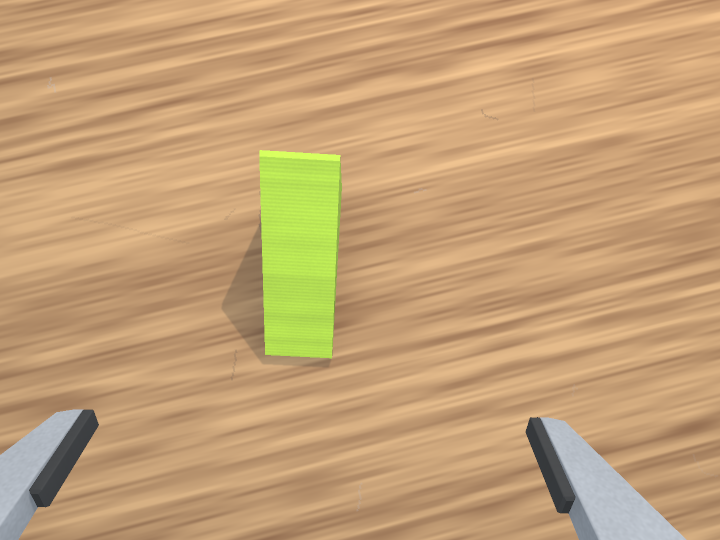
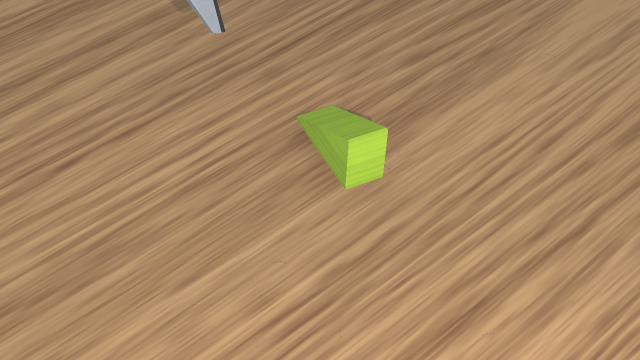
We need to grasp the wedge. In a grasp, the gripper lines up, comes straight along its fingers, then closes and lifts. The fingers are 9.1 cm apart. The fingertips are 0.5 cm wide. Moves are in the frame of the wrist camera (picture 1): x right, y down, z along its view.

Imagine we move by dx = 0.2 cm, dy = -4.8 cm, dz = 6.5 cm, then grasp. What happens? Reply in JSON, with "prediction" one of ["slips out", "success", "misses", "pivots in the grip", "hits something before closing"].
{"prediction": "success"}

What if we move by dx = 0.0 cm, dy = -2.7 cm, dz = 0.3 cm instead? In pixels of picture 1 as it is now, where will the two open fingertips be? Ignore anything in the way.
(104, 285) and (522, 295)

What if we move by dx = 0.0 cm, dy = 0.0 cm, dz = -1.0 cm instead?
(66, 433) and (546, 441)

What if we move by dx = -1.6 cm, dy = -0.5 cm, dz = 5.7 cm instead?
(149, 346) and (419, 351)

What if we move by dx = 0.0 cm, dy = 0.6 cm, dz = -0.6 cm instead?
(80, 456) and (537, 462)

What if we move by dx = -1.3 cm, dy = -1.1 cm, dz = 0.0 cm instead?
(35, 365) and (466, 373)

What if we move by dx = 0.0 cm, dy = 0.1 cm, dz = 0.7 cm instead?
(116, 413) and (517, 420)
